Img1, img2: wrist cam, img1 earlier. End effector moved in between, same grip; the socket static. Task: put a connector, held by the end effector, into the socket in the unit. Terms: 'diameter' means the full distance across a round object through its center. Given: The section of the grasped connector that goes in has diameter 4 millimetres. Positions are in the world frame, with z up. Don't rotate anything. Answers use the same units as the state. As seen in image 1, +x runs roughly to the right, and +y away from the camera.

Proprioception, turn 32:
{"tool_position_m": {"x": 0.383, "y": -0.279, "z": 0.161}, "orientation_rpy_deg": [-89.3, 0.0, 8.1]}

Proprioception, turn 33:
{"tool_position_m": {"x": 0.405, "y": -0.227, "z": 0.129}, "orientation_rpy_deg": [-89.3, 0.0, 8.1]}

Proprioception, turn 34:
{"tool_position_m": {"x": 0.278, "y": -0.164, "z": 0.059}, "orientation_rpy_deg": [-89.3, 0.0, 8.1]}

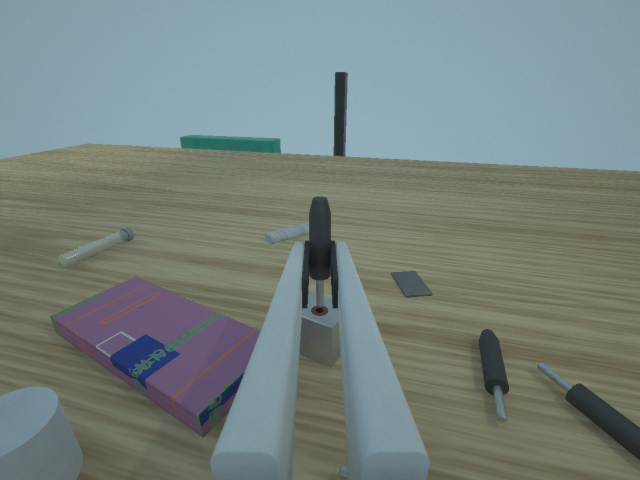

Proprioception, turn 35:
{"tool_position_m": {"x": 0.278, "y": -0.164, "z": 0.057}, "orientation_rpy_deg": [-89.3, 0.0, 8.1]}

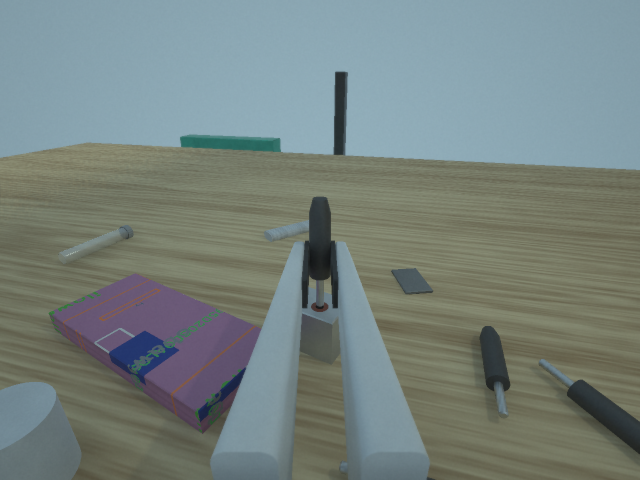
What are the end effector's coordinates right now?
{"x": 0.278, "y": -0.164, "z": 0.057}

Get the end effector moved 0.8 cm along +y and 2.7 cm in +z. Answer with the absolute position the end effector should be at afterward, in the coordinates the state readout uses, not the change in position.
{"x": 0.278, "y": -0.156, "z": 0.084}
